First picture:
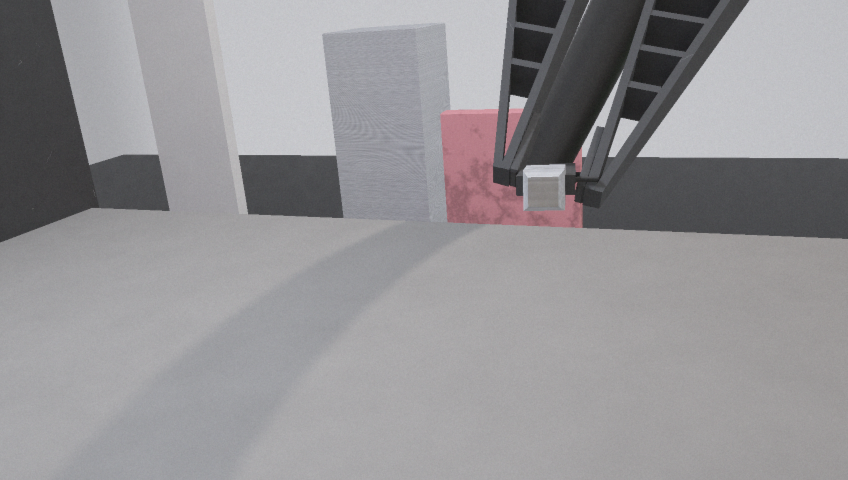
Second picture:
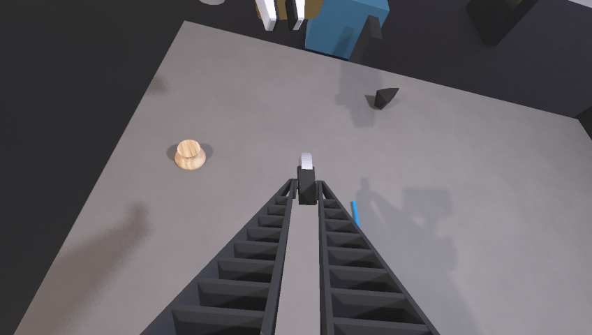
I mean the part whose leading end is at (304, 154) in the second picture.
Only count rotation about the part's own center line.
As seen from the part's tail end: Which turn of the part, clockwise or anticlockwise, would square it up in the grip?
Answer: Anticlockwise

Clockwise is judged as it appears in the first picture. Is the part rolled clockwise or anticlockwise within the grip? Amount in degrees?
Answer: 14 degrees anticlockwise

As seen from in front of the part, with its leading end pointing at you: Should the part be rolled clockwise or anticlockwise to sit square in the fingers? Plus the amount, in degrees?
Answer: 14 degrees clockwise
